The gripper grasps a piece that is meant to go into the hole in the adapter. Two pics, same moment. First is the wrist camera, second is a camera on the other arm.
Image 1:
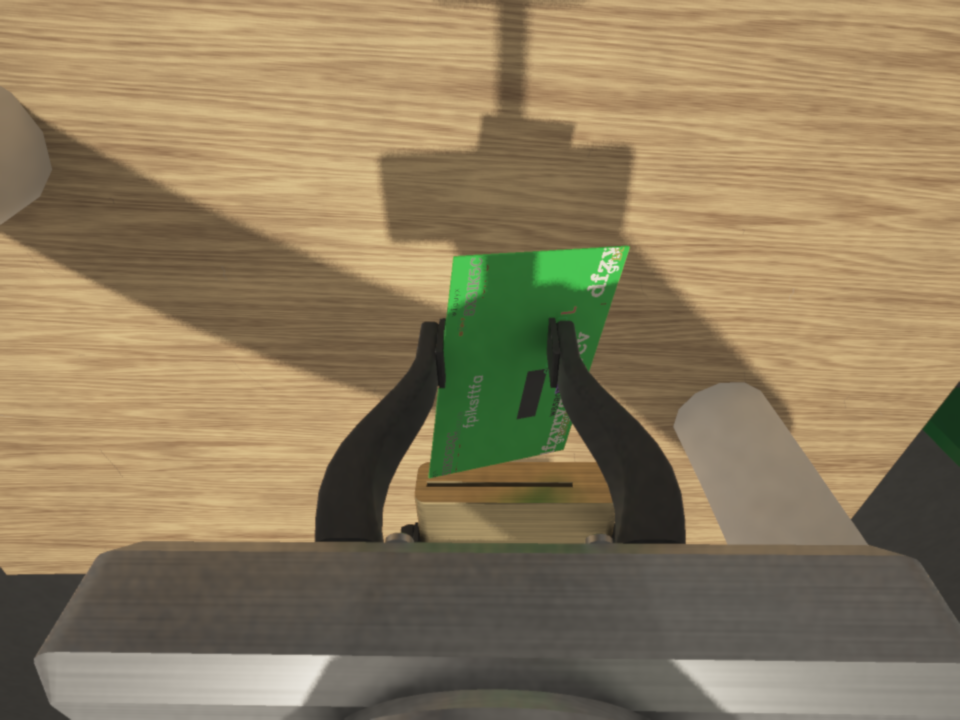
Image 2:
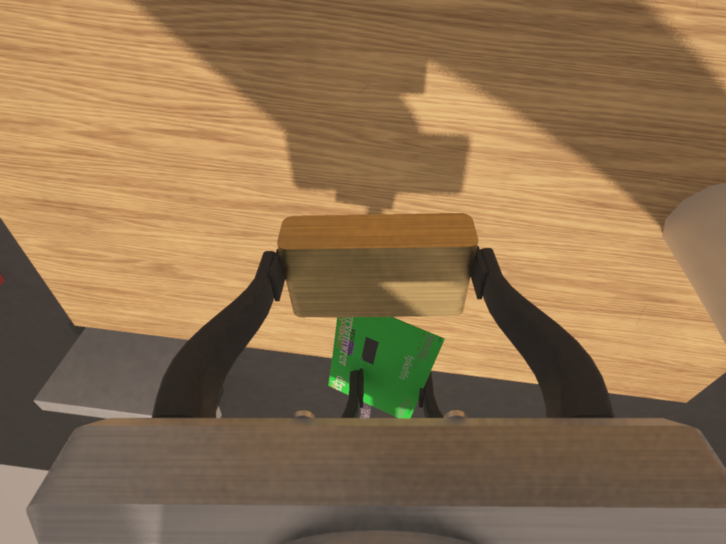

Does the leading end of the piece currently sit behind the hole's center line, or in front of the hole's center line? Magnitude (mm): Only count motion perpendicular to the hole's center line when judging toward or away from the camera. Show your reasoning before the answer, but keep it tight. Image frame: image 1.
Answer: Image 1: tip at [499, 463], hole at [499, 484]
Image 2: tip at [391, 316], hole at [391, 302]
Let g be the gap along the axis, d the offset away from image 1's camera, and s the offset to the right in image 1
s ≈ -0.1 mm
In image 1 it looks 7.6 mm out along the axis: 0.64 g + 0.77 d = 7.6
In image 2 it looks 6.9 mm out along the axis: 0.65 g - 0.76 d + 0.04 s = 6.9
Solving: g = 11.2 mm, d = 0.5 mm
=> Behind, 0.5 mm
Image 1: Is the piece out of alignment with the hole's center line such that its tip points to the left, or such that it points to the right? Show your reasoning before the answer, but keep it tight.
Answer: Tip at [499, 463]
50 mm back along its center line: [523, 355]
If it were straight, that would be at [498, 353]
The difference has a component of 24.6 px to the right
At about 3.21 px/mm, that's 24.6 / 3.21 = 7.7 mm
Its tail end leans asin(7.7 / 50) = 9° that way, so its tip points to the left
=> Left
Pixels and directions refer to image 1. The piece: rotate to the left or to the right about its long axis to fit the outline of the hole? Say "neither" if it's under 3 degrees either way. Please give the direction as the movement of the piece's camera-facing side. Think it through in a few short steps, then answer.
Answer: Across its tip, its midline runs from [432, 477] to [560, 450]
Matched to the hole, that would run from [429, 455] to [567, 470]
So it's rolled about 23° to the right
=> Left
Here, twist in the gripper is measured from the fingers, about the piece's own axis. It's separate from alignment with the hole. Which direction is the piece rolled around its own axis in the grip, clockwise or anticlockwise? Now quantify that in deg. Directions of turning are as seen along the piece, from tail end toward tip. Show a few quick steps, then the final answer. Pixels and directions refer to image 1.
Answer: Across its tip, its midline runs from [432, 477] to [560, 450]
Square in the fingers, that would run from [429, 455] to [567, 470]
So it's rolled about 23° anticlockwise
=> Anticlockwise, 23 degrees
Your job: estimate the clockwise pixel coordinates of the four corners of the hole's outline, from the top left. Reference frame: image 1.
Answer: [427, 482], [571, 482], [572, 486], [427, 486]
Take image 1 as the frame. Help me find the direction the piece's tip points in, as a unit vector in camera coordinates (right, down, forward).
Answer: [-0.13, 0.79, 0.61]
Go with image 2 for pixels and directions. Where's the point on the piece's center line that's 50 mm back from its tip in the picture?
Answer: [376, 372]
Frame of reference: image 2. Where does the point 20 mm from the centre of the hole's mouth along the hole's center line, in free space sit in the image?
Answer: [390, 328]
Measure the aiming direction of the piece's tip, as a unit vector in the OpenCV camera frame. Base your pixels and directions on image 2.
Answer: [0.12, -0.70, -0.70]
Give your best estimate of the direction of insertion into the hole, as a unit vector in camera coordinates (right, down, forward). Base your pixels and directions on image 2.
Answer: [-0.03, -0.71, -0.71]
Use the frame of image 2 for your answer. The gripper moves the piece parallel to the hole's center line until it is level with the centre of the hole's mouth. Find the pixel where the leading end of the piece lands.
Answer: [391, 301]
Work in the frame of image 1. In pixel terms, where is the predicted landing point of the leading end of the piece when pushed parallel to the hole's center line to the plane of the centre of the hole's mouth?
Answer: [499, 483]
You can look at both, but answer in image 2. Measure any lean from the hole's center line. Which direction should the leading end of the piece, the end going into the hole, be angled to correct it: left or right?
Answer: left
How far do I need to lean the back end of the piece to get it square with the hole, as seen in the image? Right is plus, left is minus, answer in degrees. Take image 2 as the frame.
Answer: 9°
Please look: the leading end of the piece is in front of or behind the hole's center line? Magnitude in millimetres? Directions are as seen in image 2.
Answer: Behind, 0.5 mm
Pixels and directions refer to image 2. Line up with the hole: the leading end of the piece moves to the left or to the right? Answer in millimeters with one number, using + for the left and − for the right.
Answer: 0.1
